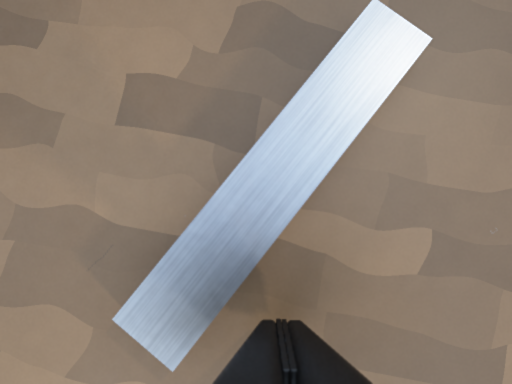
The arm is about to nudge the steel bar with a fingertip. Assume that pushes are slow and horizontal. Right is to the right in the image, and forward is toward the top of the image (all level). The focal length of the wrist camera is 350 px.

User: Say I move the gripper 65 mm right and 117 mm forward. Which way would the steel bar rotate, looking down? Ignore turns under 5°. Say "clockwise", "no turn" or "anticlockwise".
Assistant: no turn
